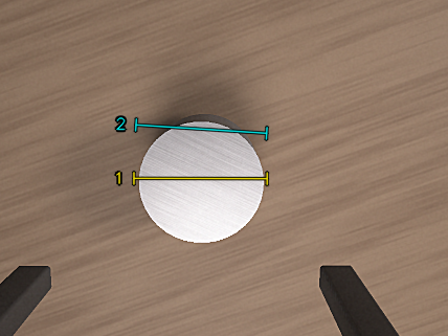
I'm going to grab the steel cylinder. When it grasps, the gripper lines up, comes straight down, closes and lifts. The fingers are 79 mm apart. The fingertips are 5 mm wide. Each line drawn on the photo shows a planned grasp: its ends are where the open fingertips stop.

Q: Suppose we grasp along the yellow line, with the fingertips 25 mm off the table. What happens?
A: It's held firmly, and lifts cleanly.
